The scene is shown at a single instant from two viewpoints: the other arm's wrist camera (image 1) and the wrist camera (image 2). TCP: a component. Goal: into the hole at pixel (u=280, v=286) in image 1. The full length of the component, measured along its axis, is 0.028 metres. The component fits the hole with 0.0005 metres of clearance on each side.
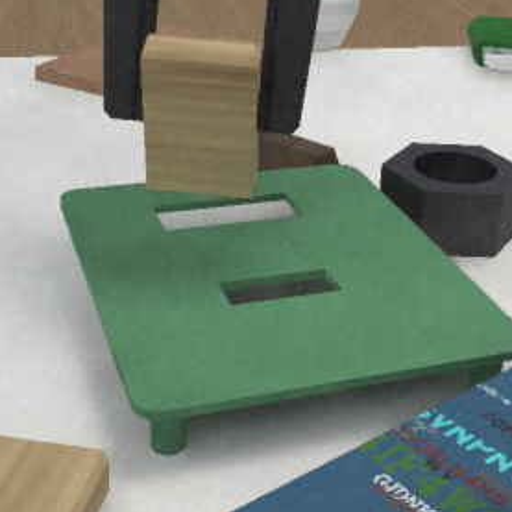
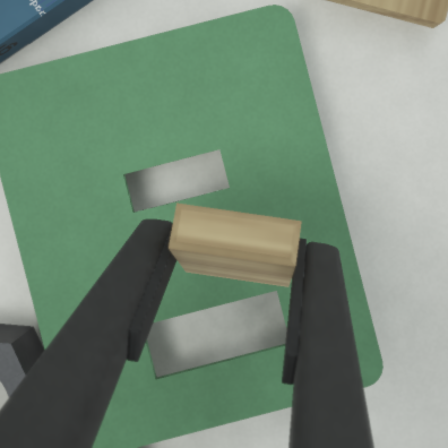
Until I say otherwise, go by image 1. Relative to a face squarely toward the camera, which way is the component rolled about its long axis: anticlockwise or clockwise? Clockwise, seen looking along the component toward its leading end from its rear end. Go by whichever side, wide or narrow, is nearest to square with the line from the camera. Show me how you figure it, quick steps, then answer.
Across its leading end, its midline runs from [156, 181] to [249, 189]
Square to the camera, that would run from [155, 185] to [249, 185]
So it's rolled about 8° clockwise
Final answer: Clockwise

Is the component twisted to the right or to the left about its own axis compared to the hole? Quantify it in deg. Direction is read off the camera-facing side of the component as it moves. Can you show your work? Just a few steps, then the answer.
Across its leading end, its midline runs from [156, 181] to [249, 189]
Matched to the hole, that would run from [156, 193] to [247, 177]
So it's rolled about 23° to the left
Final answer: 23° left

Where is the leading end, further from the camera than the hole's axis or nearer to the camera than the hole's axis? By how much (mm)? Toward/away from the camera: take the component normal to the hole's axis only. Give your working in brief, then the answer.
Leading end at [202, 185], hole at [280, 286]
Gap along the axis ≈ 11.9 mm
Pushed straight in, it lands at [201, 249]
Its miss has a component of 35.7 px further from the camera
Scale that way ≈ 2.82 px/mm
Offset = 35.7 / 2.82 = 12.7 mm
Final answer: 12.7 mm further

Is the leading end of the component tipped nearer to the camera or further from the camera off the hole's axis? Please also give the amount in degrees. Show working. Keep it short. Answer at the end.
If it were straight, the component would be seen about 66° from end-on
It's seen about 50° from end-on
Its rear end leans 66 - 50 = 16° nearer to the camera, so its leading end points further from the camera
Final answer: 16° further

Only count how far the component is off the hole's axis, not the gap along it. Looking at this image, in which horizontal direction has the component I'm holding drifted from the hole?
To the left.
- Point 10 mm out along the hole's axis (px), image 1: [282, 231]
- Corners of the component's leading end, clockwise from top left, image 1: [158, 173], [250, 181], [247, 198], [153, 190]
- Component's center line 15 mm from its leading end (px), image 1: [202, 113]
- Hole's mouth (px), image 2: [176, 181]
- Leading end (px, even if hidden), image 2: [240, 261]
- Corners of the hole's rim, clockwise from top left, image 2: [123, 174], [219, 149], [229, 187], [133, 212]
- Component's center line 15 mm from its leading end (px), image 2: [237, 248]
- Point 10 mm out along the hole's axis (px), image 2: [169, 183]
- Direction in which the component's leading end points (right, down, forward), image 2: [-0.03, 0.29, 0.96]
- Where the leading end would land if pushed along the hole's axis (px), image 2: [242, 251]

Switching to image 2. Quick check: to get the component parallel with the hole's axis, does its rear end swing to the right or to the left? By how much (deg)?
1° left
